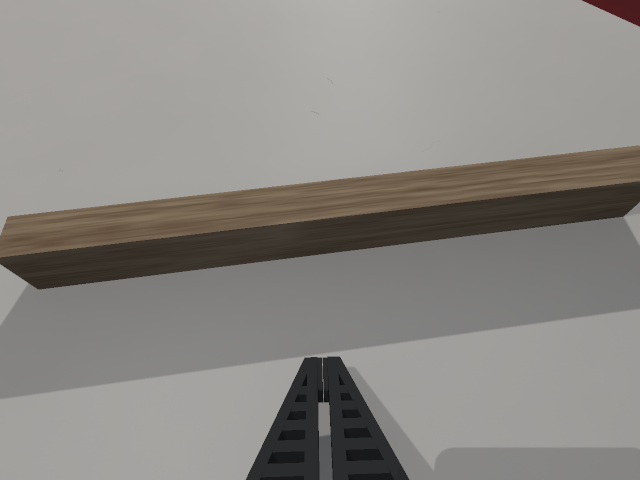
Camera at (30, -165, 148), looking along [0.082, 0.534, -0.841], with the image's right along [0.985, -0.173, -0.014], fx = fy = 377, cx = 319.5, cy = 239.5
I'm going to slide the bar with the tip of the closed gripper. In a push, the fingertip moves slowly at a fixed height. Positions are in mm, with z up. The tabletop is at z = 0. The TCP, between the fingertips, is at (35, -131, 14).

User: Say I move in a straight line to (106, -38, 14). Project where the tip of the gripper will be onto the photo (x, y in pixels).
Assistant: (431, 150)

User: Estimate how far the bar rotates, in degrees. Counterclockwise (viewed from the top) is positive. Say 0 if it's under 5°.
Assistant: 16

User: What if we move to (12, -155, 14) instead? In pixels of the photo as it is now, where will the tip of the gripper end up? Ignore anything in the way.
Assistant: (263, 454)

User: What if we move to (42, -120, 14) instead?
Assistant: (338, 331)
